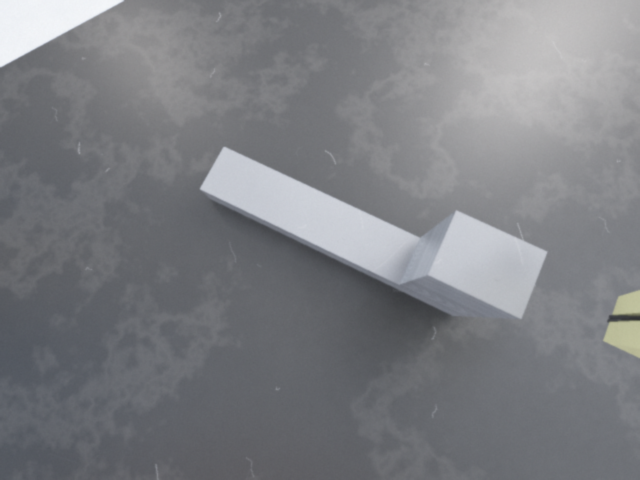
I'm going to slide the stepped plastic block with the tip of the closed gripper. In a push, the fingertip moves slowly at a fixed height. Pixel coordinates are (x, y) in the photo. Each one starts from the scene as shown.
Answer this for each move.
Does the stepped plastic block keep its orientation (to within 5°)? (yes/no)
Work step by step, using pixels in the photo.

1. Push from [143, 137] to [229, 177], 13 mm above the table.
Center of mass: [382, 245]
The line of the push goes through the center of mass.
That leaves almost no lever to turn it.
Answer: yes

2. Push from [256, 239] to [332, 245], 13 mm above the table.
Center of mass: [382, 245]
The line of the push goes through the center of mass.
The fingertip meets that side 69° from head-on, so it slides along it, and the force ends up left of the center of mass.
That turns it clockwise.
Answer: no

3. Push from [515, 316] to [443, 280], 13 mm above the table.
Center of mass: [382, 245]
The line of the push goes through the center of mass.
That leaves almost no lever to turn it.
Answer: yes

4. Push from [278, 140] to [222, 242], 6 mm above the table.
Center of mass: [382, 245]
Looking along the push, its line passes 77 mm right of the center of mass.
Pushing on the right turns it counterclockwise.
Answer: no

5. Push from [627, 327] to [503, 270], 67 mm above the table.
Center of mass: [382, 245]
Looking along the push, its line passes 2 mm right of the center of mass.
That leaves almost no lever to turn it.
Answer: yes

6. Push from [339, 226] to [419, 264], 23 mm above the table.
Center of mass: [382, 245]
Looking along the push, its line passes 1 mm right of the center of mass.
That leaves almost no lever to turn it.
Answer: yes

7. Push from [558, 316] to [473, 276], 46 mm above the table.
Center of mass: [382, 245]
The line of the push goes through the center of mass.
That leaves almost no lever to turn it.
Answer: yes
